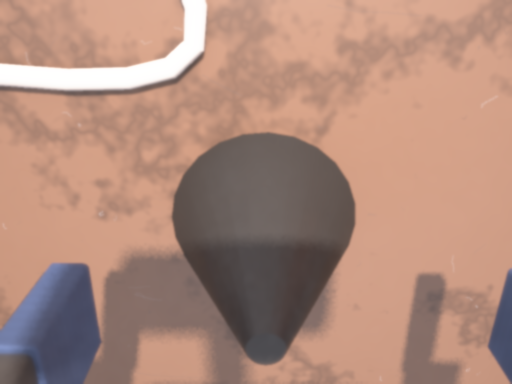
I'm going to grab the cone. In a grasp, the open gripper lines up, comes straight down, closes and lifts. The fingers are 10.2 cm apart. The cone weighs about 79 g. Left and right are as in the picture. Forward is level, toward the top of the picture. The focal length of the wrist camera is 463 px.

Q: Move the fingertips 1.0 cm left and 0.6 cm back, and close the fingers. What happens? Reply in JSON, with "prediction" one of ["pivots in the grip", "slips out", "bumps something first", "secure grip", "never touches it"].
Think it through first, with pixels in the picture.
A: Open fingertips: [62, 321] and [453, 325]
Their height above the table: 5.3 cm
Way in: clear.
The fingers overlap it by 1.2 cm from their tips.
Width at the pads: 1.9 cm
Once gripped, the pads press on it about 25° from head-on.
Weight: about 79 g
Center of mass: [264, 247], 0.0 cm horizontally from the middle of where it's gripped
The pads can hold that.
Answer: {"prediction": "secure grip"}
